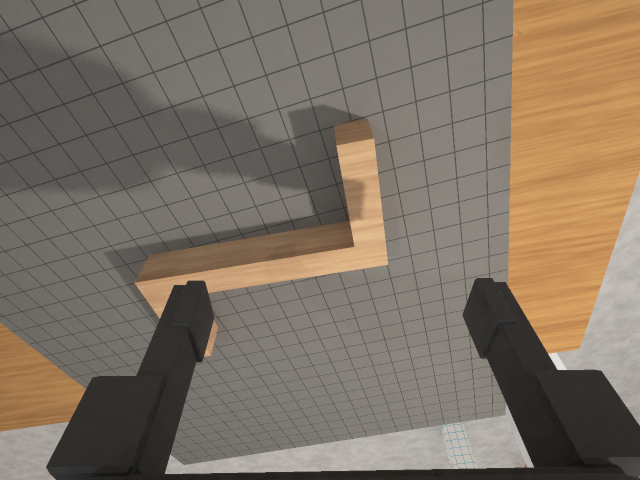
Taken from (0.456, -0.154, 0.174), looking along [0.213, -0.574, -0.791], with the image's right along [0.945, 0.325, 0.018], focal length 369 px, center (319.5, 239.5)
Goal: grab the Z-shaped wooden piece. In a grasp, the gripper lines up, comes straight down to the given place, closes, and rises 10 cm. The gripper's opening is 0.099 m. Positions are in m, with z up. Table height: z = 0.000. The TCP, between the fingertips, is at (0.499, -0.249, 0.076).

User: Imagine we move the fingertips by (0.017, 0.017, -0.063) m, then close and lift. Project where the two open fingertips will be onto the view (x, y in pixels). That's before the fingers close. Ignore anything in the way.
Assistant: (276, 190) and (472, 190)

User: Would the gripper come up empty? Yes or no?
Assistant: No

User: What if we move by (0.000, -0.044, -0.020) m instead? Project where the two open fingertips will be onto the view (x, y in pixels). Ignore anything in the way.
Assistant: (205, 328) and (405, 325)

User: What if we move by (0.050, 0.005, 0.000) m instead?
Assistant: (338, 317) and (581, 314)

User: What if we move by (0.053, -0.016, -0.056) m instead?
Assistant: (322, 263) and (498, 262)

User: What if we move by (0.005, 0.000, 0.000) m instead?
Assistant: (222, 302) and (478, 299)

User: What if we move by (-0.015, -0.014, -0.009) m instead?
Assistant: (172, 297) and (410, 295)

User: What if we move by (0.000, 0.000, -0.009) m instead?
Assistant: (215, 283) and (460, 281)

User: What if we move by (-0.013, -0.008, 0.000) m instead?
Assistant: (174, 305) and (429, 303)

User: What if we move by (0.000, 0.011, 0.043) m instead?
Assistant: (182, 389) and (540, 384)
